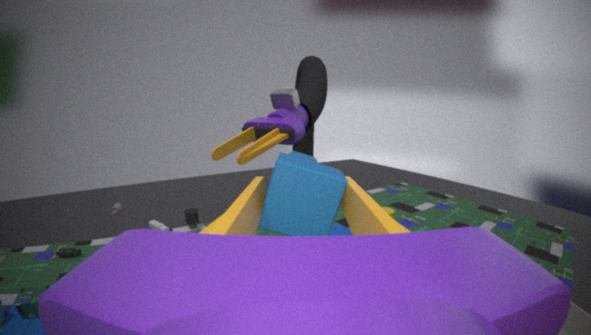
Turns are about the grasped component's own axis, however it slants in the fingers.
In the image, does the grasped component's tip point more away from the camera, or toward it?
Away
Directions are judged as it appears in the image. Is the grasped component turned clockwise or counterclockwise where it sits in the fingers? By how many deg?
Clockwise, 16.8 deg
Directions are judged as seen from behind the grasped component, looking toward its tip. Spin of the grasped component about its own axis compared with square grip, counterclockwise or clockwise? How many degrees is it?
Clockwise, 16.8 deg
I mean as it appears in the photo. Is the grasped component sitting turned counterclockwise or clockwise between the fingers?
Clockwise
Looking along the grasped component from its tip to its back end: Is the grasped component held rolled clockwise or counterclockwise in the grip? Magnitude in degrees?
Counterclockwise, 16.8 deg
